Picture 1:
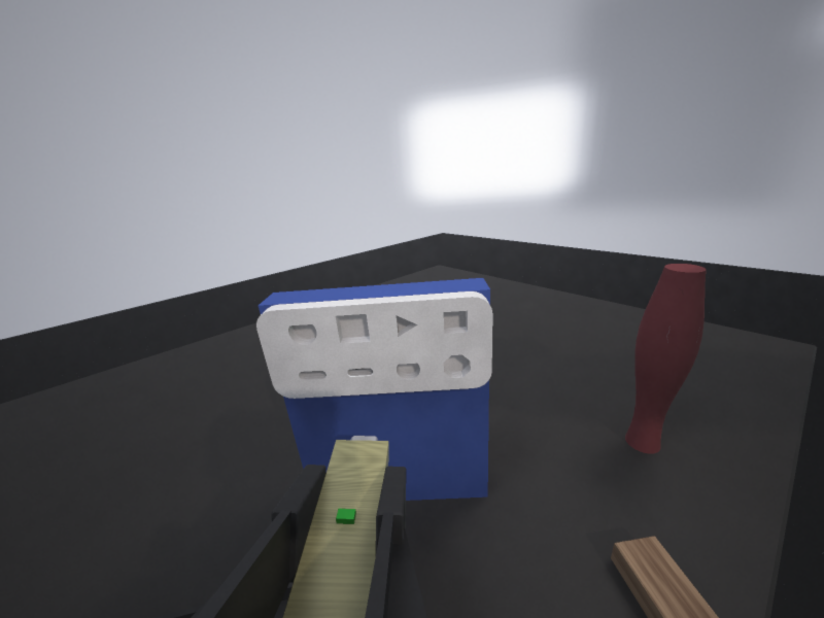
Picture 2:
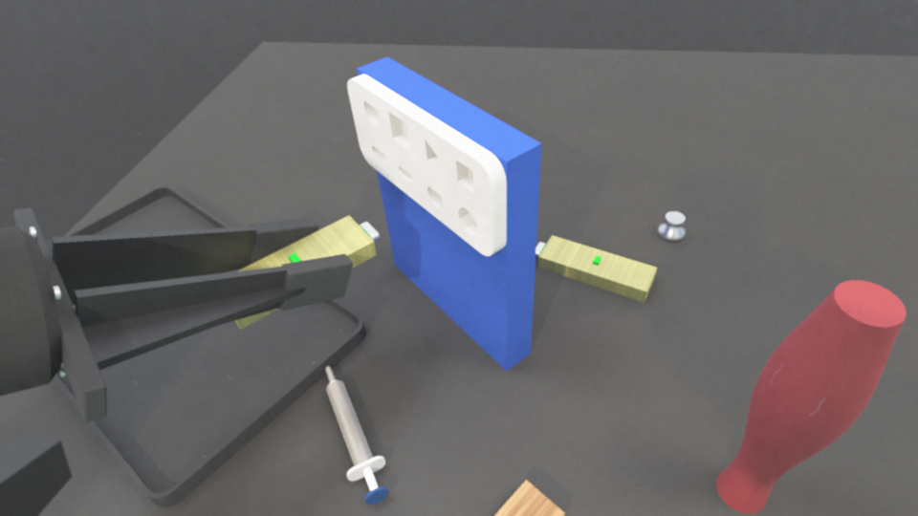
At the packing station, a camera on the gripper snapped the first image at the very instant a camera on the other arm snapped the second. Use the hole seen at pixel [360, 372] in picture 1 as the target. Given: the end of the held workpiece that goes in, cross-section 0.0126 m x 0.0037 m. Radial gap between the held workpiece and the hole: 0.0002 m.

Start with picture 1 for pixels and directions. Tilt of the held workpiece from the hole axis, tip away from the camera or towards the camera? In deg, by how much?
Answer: 0.0°

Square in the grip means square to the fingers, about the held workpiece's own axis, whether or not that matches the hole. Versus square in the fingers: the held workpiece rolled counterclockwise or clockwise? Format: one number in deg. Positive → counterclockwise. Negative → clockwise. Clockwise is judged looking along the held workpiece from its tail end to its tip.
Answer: 0.0

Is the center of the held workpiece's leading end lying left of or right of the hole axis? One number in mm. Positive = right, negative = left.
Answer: 10

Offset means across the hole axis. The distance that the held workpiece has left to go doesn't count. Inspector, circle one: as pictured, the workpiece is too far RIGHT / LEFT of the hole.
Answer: Right

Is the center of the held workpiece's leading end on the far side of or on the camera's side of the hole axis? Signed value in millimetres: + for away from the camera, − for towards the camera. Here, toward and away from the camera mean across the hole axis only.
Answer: 18

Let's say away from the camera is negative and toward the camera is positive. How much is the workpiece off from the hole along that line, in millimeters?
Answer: -18 mm

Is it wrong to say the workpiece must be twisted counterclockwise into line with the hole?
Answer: No
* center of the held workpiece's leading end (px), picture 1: (364, 438)
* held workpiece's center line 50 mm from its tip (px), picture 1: (342, 553)
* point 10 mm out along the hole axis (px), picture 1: (356, 384)
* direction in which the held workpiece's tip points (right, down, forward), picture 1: [0.01, -0.38, 0.92]
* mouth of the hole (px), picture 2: (405, 174)
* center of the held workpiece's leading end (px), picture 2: (372, 229)
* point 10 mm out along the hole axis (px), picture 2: (389, 182)
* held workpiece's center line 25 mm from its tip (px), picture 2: (329, 252)
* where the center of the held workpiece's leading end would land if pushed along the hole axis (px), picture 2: (414, 207)
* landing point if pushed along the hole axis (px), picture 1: (371, 403)

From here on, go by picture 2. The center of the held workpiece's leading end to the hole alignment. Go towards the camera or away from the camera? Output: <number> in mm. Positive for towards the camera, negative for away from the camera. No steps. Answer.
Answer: 10

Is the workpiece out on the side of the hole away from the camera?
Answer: Yes
